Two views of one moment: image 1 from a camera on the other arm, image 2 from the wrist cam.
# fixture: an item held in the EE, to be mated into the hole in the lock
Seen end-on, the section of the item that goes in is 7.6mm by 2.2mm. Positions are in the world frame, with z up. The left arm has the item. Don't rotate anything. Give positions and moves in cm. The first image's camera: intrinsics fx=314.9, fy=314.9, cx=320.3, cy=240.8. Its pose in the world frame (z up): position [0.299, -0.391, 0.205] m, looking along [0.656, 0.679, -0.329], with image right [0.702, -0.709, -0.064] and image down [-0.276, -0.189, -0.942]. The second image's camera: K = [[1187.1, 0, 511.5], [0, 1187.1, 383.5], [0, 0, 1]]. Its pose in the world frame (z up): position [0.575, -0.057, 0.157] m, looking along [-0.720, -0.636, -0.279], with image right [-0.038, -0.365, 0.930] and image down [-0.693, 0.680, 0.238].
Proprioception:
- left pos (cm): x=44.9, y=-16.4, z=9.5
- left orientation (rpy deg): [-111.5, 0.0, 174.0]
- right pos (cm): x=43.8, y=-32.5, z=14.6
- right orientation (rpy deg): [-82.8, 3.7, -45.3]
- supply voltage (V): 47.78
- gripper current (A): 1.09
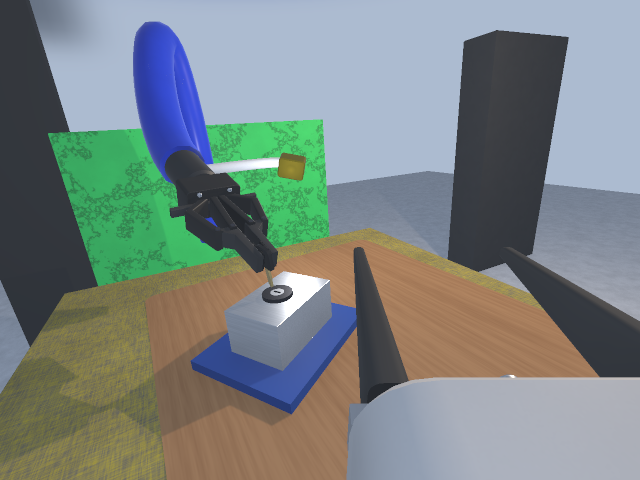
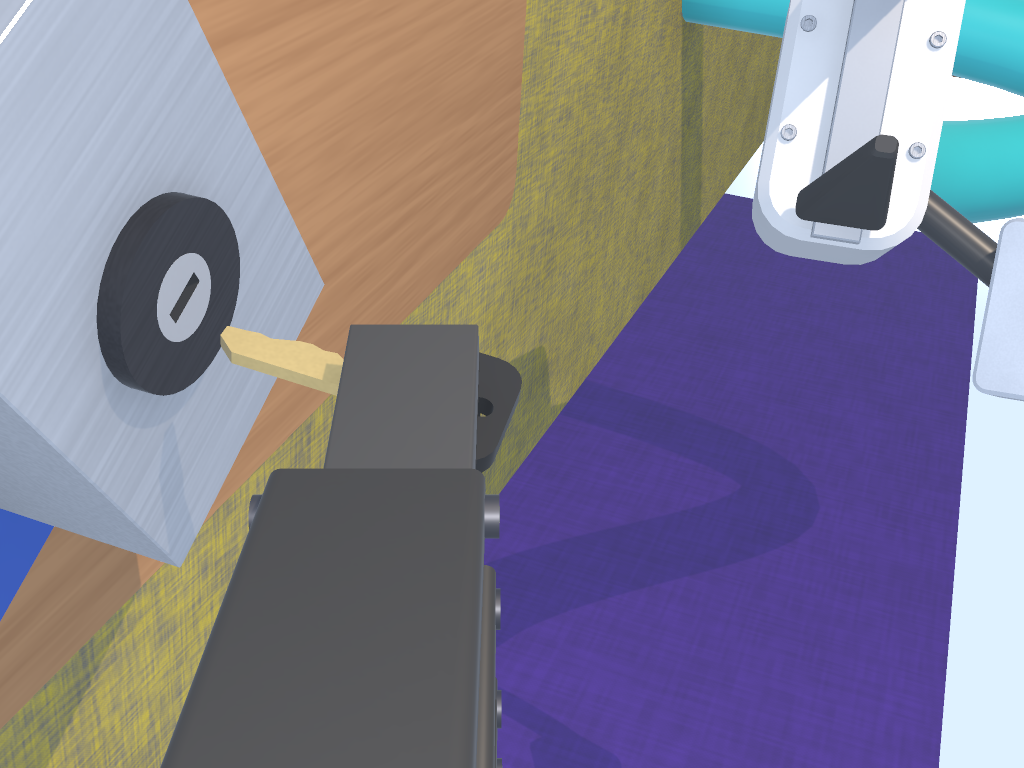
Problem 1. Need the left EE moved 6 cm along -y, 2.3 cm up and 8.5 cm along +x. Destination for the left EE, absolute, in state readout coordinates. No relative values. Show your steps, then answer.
Now at x=44.9, y=-16.4, z=9.5
Move by x=8.5, y=-6.0, z=2.3
x: 44.9 + 8.5 = 53.4
y: -16.4 - 6.0 = -22.4
z: 9.5 + 2.3 = 11.8
Answer: x=53.4, y=-22.4, z=11.8

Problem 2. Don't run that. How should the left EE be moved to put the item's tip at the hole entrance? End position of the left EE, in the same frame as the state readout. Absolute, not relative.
x=45.3, y=-16.6, z=8.8
